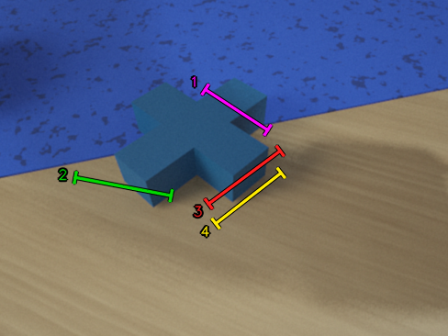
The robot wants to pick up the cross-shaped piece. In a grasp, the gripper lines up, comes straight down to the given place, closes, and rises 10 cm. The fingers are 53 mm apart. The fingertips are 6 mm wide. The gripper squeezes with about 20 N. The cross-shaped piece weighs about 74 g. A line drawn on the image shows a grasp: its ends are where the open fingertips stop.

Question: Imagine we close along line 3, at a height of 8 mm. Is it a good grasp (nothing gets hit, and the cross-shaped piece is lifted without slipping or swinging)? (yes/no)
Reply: yes
